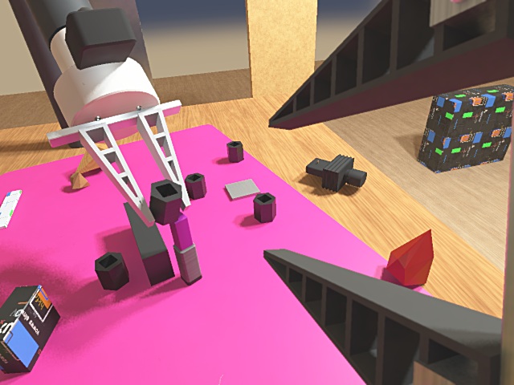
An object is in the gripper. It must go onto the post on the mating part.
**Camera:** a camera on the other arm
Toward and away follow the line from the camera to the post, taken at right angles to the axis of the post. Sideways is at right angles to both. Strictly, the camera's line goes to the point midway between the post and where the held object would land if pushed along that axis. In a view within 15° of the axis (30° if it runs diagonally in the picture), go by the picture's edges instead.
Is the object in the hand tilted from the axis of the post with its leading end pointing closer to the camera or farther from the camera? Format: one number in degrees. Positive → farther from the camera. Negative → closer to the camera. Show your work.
Leading end at x=163, y=213
20 mm back along its center line: x=165, y=196
If it were straight, that would be at x=158, y=193
The difference has a component of 2.9 px closer to the camera
At about 0.66 px/mm, that's 2.9 / 0.66 = 4.4 mm
Its top leans asin(4.4 / 20) = 13° that way, so its leading end points farther from the camera
Final answer: 13
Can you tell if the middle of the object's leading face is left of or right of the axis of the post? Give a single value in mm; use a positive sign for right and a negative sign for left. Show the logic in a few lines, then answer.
Leading end at x=163, y=213, post at x=177, y=216
Gap along the axis ≈ 5.2 mm
Pushed straight on, it lands at x=164, y=218
Its miss has a component of 12.5 px left
Scale that way ≈ 1.23 px/mm
Offset = 12.5 / 1.23 = 10.2 mm
Final answer: -10.2
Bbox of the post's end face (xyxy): [168, 211, 186, 222]
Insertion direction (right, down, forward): [0.05, 0.83, 0.55]
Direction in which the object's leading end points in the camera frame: [-0.28, 0.73, 0.62]
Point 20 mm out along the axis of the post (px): x=172, y=197
